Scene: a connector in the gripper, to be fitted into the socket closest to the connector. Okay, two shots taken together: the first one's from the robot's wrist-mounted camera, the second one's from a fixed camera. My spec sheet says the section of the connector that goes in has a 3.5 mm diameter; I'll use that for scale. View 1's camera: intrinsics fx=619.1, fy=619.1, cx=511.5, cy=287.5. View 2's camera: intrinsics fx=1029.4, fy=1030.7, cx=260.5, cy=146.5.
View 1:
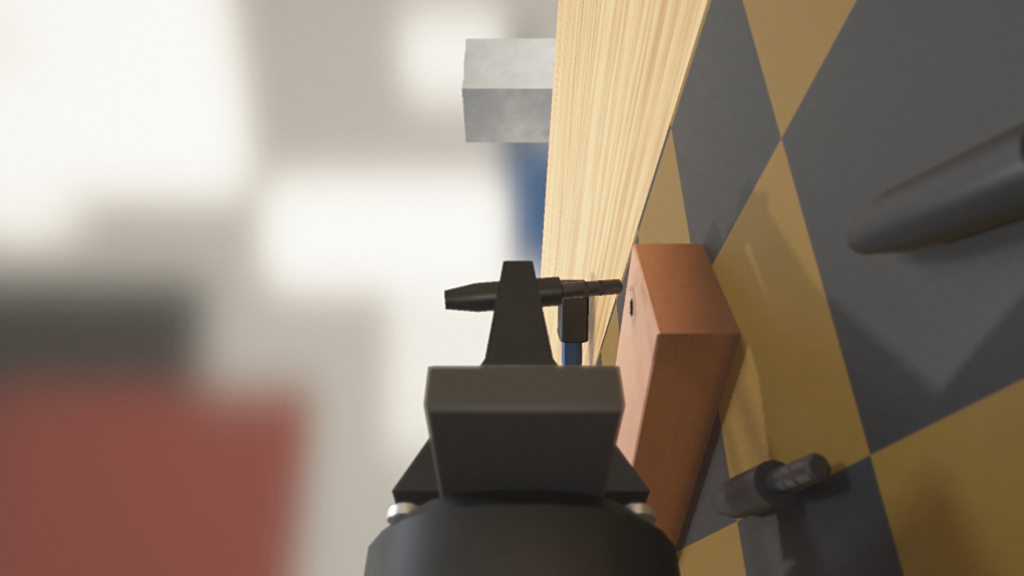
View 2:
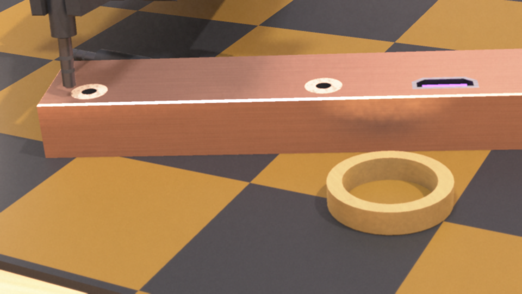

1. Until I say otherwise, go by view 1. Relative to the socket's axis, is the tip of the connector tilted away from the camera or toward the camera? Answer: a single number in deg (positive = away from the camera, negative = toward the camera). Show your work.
If it were straight, the connector would be seen about 80° from end-on
It's seen about 76° from end-on
Its back end leans 80 - 76 = 4° toward the camera, so its tip points away from the camera
Answer: 4
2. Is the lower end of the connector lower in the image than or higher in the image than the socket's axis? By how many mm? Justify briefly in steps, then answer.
Tip at (621, 286), socket at (631, 307)
Gap along the axis ≈ 2.4 mm
Pushed straight in, it lands at (632, 286)
Its miss has a component of 21.4 px up in the image
Scale that way ≈ 4.46 px/mm
Offset = 21.4 / 4.46 = 4.8 mm
Answer: 4.8 mm higher
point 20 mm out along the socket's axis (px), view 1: (542, 307)
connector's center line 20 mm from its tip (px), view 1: (532, 293)
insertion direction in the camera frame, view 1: [1.00, 0.00, 0.00]
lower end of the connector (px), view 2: (69, 87)
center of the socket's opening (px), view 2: (89, 91)
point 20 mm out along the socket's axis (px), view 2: (78, 19)
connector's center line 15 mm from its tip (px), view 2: (63, 31)
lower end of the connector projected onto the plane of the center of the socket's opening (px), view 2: (71, 95)
